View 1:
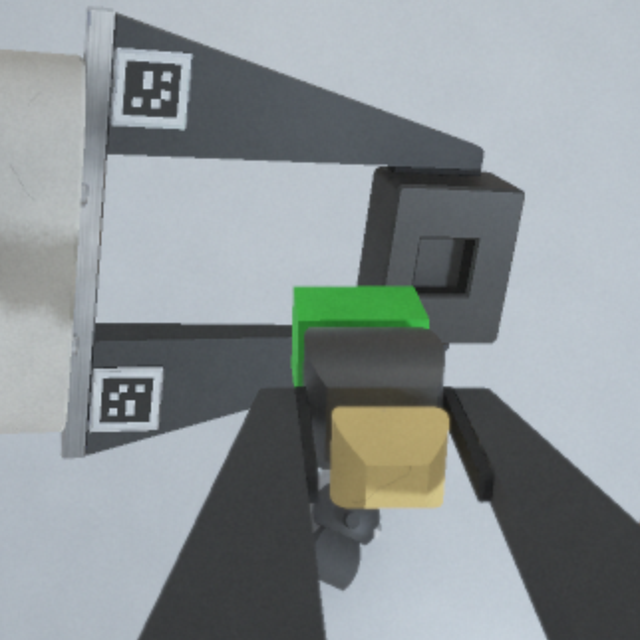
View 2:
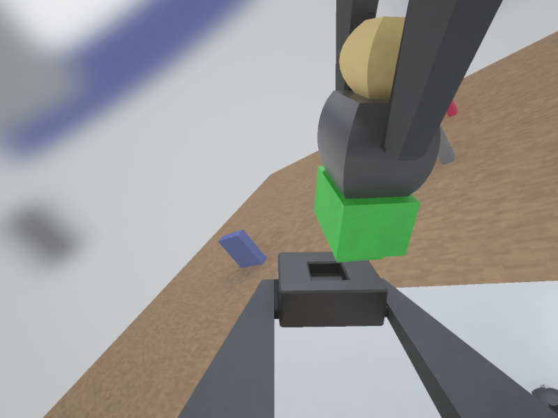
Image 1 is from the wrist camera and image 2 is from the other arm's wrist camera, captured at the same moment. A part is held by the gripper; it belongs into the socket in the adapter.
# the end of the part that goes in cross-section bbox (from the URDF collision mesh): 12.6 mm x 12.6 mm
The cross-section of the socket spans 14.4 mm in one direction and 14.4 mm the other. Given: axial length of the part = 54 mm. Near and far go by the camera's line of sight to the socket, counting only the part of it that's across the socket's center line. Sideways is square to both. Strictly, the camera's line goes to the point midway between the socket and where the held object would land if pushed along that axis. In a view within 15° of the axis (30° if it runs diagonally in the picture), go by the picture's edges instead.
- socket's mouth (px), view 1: [444, 268]
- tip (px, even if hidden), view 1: [348, 314]
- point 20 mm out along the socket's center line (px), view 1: [484, 302]
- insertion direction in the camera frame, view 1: [-0.22, -0.26, 0.94]
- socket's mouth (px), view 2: [327, 270]
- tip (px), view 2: [351, 247]
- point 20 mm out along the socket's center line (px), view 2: [329, 226]
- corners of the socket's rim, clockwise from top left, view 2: [308, 262], [340, 261], [348, 279], [312, 279]
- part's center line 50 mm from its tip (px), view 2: [387, 42]
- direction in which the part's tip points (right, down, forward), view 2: [-0.02, 0.87, 0.49]
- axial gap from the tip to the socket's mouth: 27 mm
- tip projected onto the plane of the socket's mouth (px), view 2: [345, 326]
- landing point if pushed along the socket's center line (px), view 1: [310, 263]
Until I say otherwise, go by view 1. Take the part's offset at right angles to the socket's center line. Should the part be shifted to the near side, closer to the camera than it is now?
No
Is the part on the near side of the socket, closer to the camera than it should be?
Yes
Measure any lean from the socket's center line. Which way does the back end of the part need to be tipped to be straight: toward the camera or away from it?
The back end needs to be tipped away from the camera.
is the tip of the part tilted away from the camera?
yes
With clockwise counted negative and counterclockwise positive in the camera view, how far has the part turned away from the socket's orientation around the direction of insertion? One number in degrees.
+6°
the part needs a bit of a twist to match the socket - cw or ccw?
cw
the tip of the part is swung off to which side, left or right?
right
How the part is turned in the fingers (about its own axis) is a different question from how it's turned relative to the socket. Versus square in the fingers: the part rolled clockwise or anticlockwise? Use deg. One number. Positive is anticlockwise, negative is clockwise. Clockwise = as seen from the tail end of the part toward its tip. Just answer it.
0
